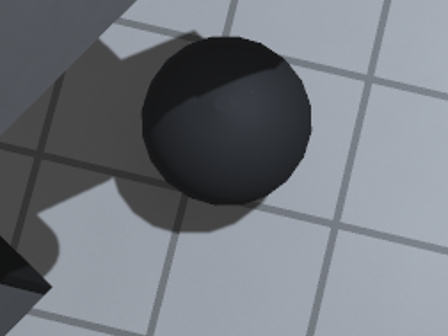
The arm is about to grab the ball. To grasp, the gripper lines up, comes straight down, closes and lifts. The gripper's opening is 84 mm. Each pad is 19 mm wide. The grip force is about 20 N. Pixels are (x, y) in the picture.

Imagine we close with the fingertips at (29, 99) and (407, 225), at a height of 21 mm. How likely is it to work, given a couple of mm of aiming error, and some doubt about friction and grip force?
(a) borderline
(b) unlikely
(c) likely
c
